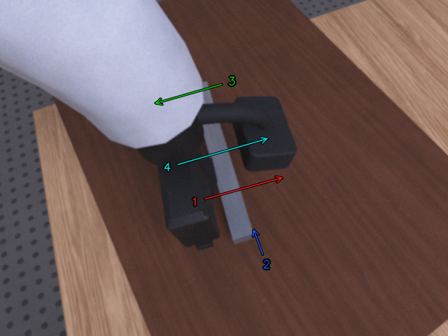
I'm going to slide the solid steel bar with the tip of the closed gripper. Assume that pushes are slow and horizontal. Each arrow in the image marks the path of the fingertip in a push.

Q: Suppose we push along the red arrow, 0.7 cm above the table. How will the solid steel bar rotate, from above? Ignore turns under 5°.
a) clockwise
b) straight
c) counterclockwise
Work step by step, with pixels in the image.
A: The push goes from (204, 199) to (282, 177).
In the image, it goes mostly right.
The center of mass is at (219, 153).
The push's line passes below the center of mass.
Pushing right, below the center of mass, turns it counterclockwise.
Answer: c
